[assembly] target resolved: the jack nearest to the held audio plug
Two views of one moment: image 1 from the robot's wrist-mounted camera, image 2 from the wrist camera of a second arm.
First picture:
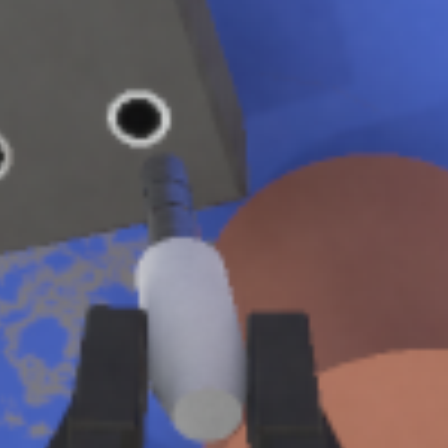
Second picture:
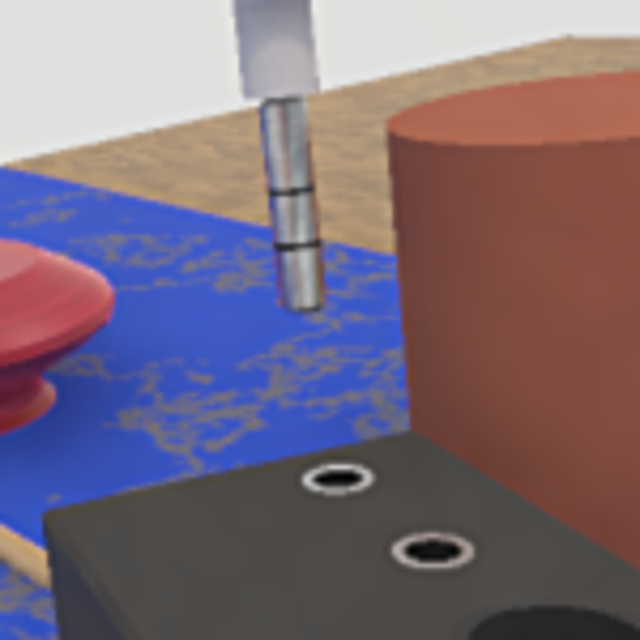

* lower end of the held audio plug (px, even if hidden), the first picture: [162, 171]
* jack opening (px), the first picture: [138, 118]
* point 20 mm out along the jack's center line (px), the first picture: [131, 171]
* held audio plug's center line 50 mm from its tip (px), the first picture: [197, 364]
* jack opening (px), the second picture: [337, 478]
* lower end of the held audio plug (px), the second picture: [304, 310]
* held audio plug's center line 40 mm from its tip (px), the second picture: [273, 22]
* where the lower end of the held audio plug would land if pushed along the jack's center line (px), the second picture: [319, 468]
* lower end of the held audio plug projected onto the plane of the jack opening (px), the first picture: [167, 108]
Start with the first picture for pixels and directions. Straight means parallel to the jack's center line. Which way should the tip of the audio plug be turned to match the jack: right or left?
Right
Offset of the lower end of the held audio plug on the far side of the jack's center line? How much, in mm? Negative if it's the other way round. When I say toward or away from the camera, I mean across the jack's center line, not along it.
-2.3
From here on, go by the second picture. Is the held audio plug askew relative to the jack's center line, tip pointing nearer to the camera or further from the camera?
nearer
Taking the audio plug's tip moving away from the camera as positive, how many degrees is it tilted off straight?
-5.8°
